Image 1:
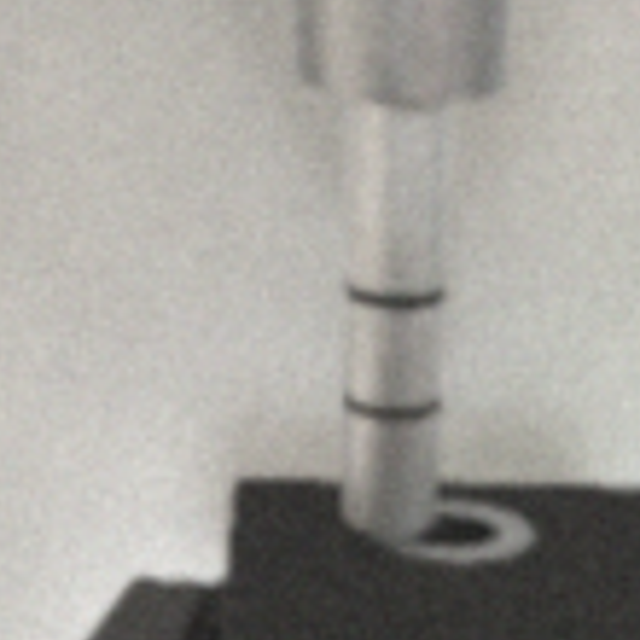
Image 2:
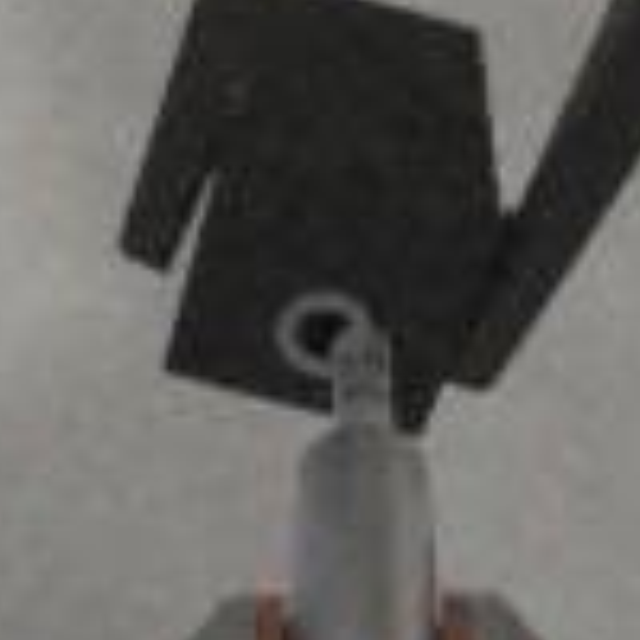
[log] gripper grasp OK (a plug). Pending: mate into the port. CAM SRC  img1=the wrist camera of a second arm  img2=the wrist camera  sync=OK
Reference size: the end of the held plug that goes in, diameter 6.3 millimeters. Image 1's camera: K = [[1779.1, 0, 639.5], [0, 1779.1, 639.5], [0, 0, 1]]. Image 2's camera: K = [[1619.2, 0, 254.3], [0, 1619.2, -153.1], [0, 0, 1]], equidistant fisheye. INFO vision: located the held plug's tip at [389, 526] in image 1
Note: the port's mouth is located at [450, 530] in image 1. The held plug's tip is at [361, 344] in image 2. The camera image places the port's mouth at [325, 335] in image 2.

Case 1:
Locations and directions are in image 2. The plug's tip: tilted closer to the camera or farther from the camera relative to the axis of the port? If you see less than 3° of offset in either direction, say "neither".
Farther
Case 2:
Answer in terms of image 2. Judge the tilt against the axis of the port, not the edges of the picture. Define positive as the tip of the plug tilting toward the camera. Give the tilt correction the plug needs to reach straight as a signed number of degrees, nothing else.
5
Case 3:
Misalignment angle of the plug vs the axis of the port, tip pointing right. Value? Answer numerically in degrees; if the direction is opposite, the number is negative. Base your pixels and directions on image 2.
-2
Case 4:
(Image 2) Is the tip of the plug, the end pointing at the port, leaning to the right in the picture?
No
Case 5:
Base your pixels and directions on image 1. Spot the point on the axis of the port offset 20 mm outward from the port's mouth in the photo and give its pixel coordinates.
[463, 240]
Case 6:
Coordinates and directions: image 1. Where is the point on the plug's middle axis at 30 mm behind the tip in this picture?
[400, 78]
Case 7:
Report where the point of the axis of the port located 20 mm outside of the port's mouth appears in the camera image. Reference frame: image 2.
[315, 433]
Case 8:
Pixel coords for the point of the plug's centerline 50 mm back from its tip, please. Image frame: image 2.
[363, 595]
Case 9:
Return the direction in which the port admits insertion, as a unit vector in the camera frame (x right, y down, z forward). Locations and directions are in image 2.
[0.09, -0.24, 0.97]
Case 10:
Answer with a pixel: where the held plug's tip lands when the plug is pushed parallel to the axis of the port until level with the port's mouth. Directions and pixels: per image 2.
[361, 343]
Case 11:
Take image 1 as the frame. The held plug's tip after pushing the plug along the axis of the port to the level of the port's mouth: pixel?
[389, 530]
